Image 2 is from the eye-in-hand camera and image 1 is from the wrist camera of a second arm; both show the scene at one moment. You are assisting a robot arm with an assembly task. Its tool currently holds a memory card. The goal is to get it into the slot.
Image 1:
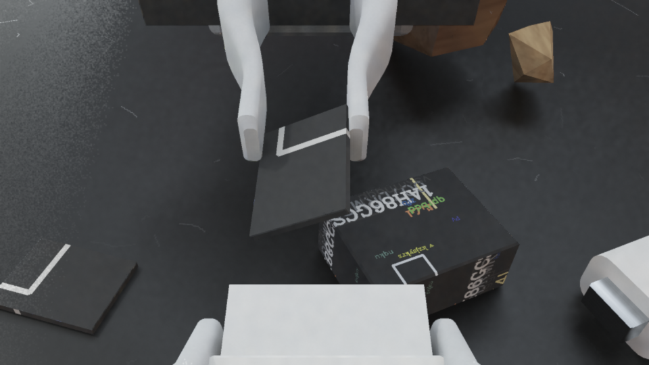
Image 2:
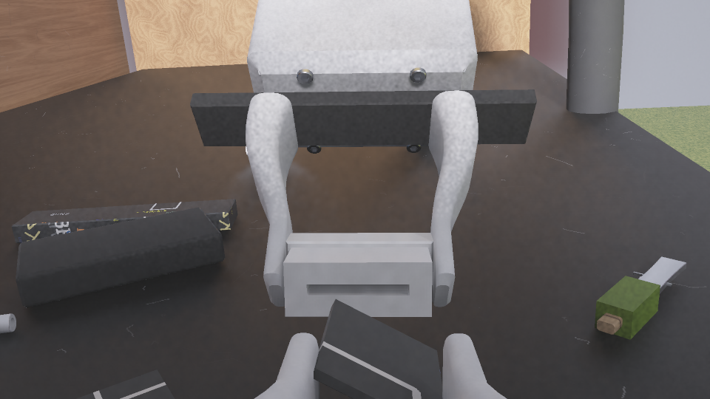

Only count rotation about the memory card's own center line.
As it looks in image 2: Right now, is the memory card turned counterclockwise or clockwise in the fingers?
Clockwise
